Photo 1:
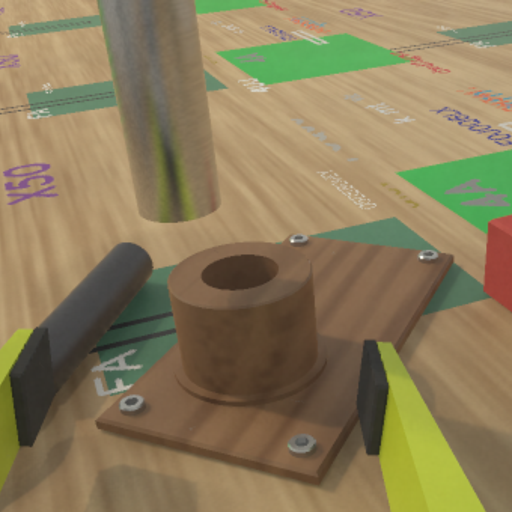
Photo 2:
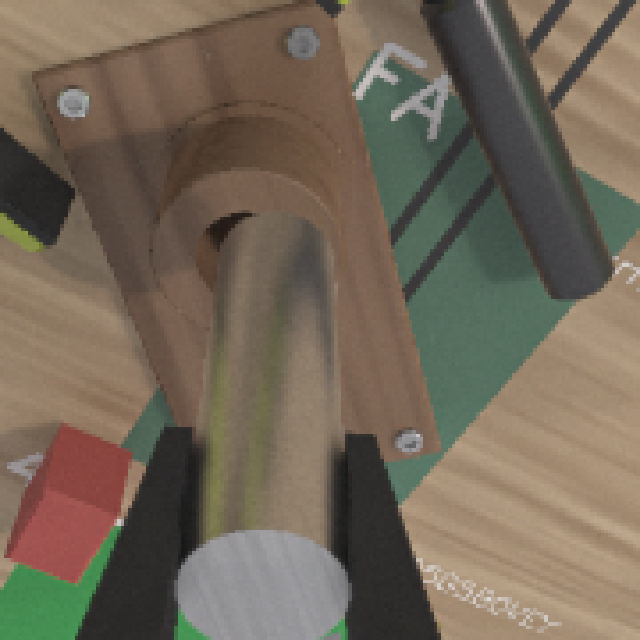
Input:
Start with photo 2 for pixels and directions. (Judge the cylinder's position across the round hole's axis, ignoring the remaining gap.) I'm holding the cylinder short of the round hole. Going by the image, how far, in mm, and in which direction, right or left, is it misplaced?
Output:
4 mm, right

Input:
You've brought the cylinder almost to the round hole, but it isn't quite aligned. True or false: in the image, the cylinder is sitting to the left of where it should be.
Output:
False

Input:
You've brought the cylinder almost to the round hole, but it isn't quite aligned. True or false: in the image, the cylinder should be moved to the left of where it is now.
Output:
True

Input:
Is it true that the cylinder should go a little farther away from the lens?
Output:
Yes

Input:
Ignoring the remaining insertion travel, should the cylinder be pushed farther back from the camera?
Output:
Yes.
